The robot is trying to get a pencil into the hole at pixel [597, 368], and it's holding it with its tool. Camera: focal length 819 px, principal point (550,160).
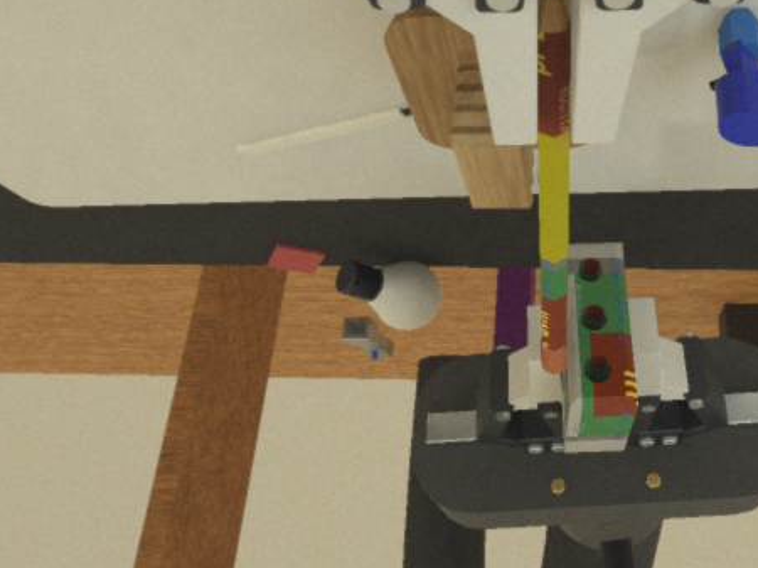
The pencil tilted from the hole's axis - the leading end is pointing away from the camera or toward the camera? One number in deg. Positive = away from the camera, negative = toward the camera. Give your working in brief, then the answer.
If it were straight, the pencil would be seen about 20° from end-on
It's seen about 31° from end-on
Its back end leans 31 - 20 = 11° away from the camera, so its leading end points toward the camera
So: -11
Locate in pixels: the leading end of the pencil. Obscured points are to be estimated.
(554,364)
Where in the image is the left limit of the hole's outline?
(583,367)
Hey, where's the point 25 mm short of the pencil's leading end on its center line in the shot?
(554,310)
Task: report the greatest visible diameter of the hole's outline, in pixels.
29
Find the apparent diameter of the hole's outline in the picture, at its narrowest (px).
27
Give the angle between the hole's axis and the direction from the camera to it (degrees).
20
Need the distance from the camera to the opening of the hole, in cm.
22.7 cm
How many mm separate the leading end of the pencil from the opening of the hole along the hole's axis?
0.6 mm
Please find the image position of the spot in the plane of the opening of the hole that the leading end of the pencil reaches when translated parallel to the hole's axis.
(554,365)
